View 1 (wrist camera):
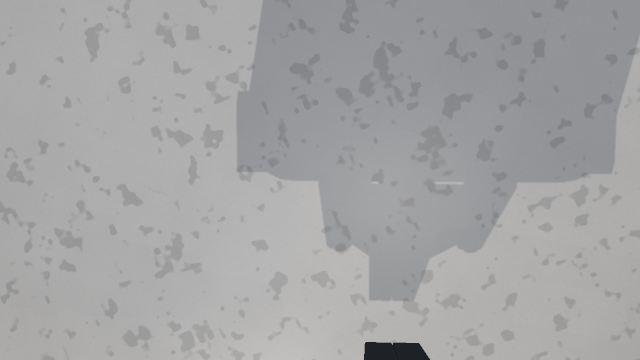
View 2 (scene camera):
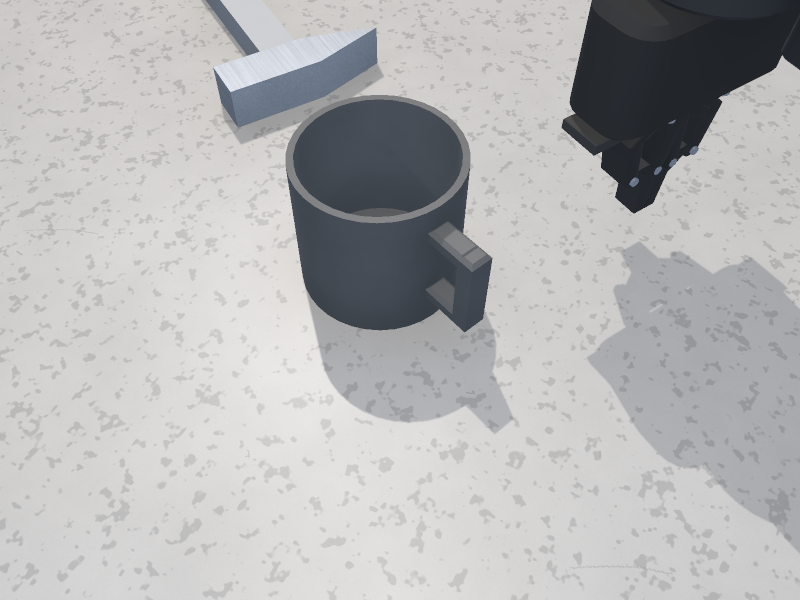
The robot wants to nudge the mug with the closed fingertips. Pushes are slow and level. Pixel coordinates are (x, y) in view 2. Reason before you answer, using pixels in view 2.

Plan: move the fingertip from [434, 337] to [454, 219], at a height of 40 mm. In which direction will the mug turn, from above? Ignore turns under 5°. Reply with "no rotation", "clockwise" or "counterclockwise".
Center of mass: [387, 230]
Looking along the push, its line passes 32 mm right of the center of mass.
Pushing on the right turns it counterclockwise.
Answer: counterclockwise
